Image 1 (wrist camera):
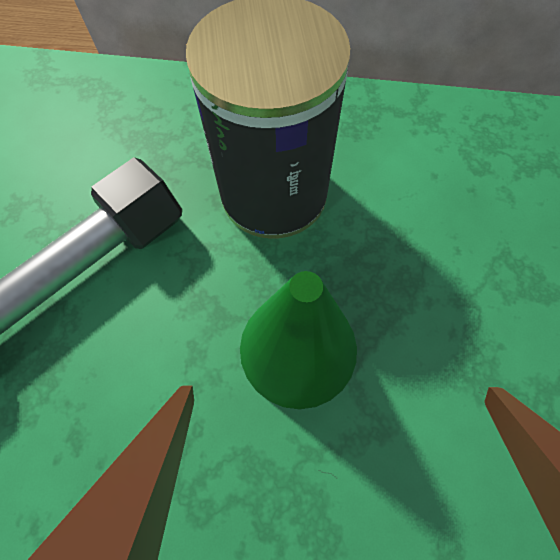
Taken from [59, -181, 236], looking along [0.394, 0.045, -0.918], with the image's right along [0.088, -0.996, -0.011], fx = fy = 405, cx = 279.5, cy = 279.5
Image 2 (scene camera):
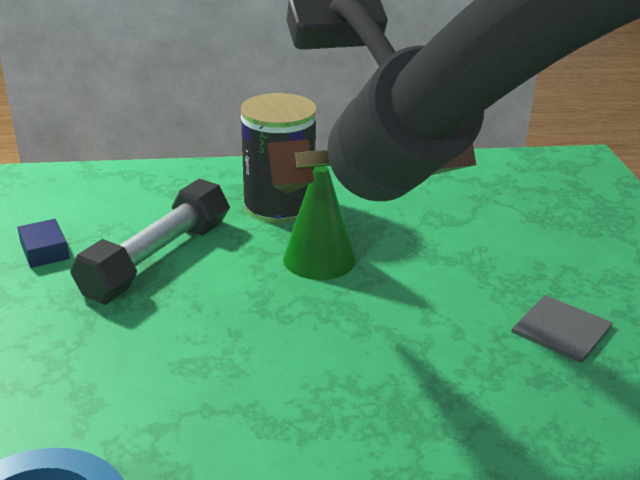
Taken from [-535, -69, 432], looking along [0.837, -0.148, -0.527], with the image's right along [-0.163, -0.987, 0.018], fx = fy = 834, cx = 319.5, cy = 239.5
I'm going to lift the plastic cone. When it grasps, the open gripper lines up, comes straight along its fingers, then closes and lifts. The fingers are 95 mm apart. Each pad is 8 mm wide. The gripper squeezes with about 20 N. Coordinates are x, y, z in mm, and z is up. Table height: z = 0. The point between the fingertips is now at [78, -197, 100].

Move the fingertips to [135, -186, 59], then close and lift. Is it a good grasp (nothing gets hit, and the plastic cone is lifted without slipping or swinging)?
Yes.

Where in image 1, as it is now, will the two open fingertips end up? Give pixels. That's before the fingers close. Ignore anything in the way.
[209, 280] and [409, 281]

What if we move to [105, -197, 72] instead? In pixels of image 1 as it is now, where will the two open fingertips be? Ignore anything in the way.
[218, 336] and [448, 336]

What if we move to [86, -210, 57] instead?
[247, 391] and [470, 392]

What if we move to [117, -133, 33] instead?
[111, 324] and [293, 325]

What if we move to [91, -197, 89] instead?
[205, 361] and [468, 363]
